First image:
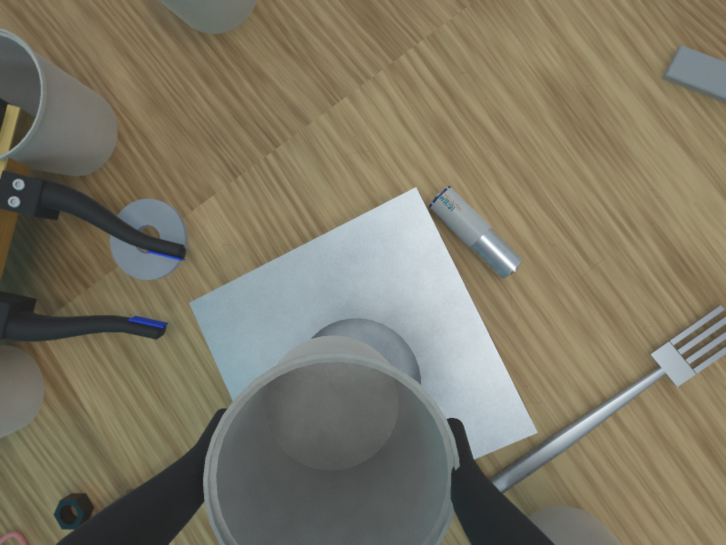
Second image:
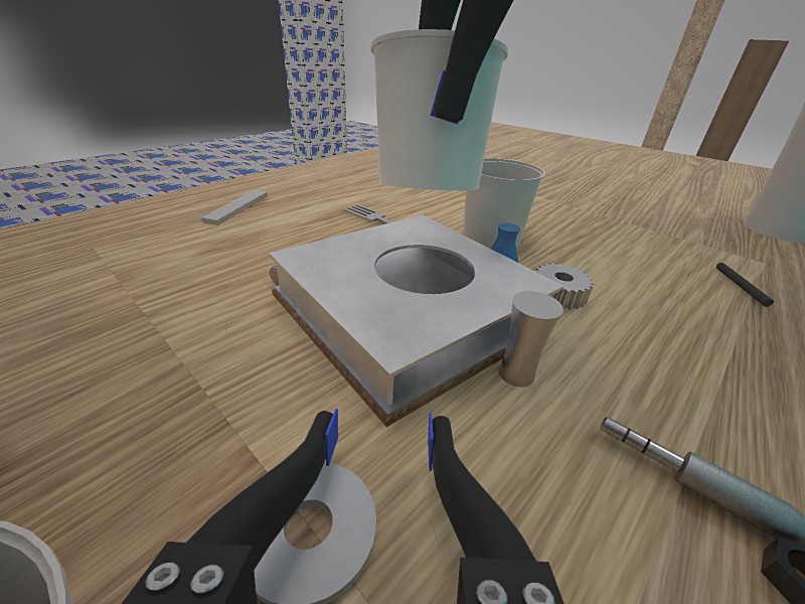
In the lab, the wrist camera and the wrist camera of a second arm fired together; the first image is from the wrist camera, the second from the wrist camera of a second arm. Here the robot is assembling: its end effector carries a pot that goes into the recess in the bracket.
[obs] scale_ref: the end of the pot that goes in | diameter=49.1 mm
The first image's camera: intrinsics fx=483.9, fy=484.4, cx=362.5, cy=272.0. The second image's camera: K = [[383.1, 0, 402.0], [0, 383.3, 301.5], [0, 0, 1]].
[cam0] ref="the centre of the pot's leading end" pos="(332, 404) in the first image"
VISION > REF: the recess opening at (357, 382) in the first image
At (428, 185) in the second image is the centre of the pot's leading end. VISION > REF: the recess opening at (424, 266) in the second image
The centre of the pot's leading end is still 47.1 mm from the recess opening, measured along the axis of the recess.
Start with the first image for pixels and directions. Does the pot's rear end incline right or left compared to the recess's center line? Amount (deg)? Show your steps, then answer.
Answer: Leading end at (332, 404)
50 mm back along its center line: (333, 465)
If it were straight, that would be at (290, 455)
The difference has a component of 42.0 px right
At about 3.85 px/mm, that's 42.0 / 3.85 = 10.9 mm
Its rear end leans asin(10.9 / 50) = 13° that way, so its leading end points left
Final answer: right, 13°
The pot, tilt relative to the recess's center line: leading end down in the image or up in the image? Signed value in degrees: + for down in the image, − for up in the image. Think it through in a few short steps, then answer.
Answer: Leading end at (332, 404)
50 mm back along its center line: (333, 465)
If it were straight, that would be at (290, 455)
The difference has a component of 9.7 px down in the image
At about 3.97 px/mm, that's 9.7 / 3.97 = 2.4 mm
Its rear end leans asin(2.4 / 50) = 3° that way, so its leading end points up in the image
Final answer: -3
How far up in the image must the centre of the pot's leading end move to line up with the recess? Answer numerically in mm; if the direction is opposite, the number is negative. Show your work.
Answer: Leading end at (332, 404), recess at (357, 382)
Gap along the axis ≈ 47.1 mm
Pushed straight in, it lands at (354, 377)
Its miss has a component of 5.1 px up in the image
Scale that way ≈ 2.22 px/mm
Offset = 5.1 / 2.22 = 2.3 mm
Final answer: -2.3
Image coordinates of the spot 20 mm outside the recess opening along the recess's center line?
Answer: (349, 392)
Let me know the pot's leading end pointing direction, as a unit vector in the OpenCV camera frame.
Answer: [-0.07, -0.04, 1.00]
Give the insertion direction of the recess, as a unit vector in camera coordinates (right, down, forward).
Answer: [0.15, 0.01, 0.99]
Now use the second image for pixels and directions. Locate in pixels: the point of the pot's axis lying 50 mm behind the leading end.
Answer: (437, 70)
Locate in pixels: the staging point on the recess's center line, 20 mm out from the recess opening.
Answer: (427, 234)
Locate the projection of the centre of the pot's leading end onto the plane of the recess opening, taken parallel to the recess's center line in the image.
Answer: (421, 267)
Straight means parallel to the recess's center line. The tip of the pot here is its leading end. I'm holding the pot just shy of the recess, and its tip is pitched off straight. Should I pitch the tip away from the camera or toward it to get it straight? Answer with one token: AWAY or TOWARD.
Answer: AWAY
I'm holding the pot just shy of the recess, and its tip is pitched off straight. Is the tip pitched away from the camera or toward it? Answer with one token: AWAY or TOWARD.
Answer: TOWARD
